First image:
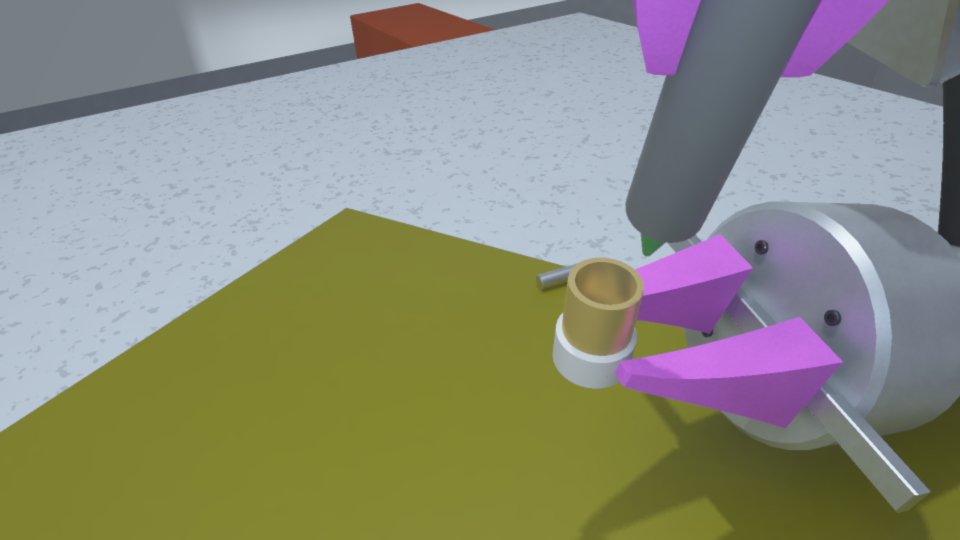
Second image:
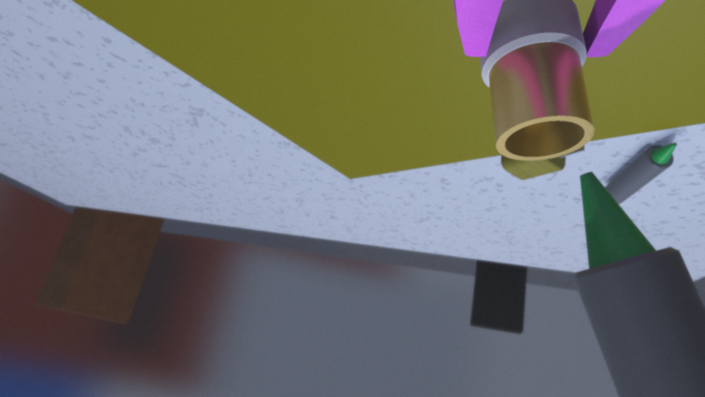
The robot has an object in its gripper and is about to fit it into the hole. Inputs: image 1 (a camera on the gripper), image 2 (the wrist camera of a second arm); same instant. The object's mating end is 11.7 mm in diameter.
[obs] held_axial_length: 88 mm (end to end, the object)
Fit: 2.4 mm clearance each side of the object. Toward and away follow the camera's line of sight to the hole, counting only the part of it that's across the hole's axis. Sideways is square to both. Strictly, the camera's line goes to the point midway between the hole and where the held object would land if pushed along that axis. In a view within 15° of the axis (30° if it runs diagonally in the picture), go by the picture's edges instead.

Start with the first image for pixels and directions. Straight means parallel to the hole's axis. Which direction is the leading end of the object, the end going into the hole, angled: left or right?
left
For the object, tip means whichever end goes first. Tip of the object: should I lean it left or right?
Right.
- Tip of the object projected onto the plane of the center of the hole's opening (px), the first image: [638, 285]
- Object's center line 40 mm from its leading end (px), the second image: [673, 384]
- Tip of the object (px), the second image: [585, 173]
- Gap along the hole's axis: 12 mm
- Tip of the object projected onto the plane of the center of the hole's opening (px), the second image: [576, 121]
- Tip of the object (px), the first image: [646, 252]
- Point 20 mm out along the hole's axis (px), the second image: [556, 225]
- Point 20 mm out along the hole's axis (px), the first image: [617, 224]
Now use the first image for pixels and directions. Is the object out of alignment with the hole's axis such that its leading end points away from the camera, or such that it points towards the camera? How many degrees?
Away, 16°
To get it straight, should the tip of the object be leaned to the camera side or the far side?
Lean it 16° to the camera side.
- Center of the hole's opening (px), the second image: [543, 140]
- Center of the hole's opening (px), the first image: [605, 282]
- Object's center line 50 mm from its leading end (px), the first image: [705, 111]
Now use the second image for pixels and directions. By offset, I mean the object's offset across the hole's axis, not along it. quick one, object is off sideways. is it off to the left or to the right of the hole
to the right
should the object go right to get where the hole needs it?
no
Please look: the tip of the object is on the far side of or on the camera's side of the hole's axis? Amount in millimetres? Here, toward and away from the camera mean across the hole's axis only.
Camera's side, 5 mm
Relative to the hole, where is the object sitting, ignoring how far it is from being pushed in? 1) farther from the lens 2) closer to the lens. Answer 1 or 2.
2
